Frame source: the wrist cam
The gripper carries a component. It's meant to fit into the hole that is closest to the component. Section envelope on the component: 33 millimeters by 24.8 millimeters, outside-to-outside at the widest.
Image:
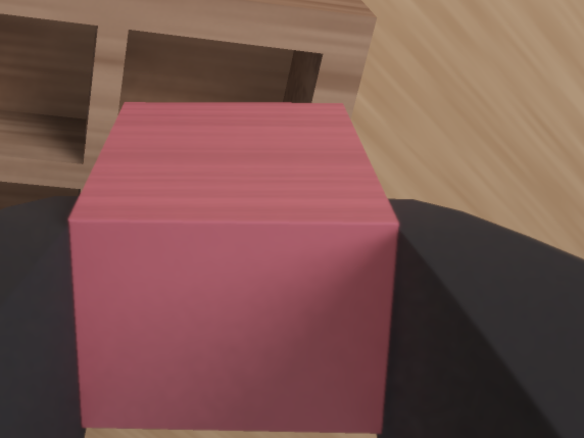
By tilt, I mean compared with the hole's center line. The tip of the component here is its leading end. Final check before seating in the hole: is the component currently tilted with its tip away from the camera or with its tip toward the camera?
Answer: It is tilted with its tip 9.8° away from the camera.
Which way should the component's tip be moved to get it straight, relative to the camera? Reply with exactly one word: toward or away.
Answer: toward
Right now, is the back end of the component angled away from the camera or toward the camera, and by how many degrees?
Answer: Toward the camera, 9.8 degrees
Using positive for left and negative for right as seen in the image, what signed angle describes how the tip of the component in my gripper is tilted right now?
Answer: -4.9°
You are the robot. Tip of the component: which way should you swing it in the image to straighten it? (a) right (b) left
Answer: b
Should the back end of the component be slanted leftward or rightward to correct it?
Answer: It should be slanted rightward.
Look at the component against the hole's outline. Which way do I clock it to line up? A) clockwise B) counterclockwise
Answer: A
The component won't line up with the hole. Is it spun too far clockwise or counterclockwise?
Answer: It's spun 9.1° too far counterclockwise.
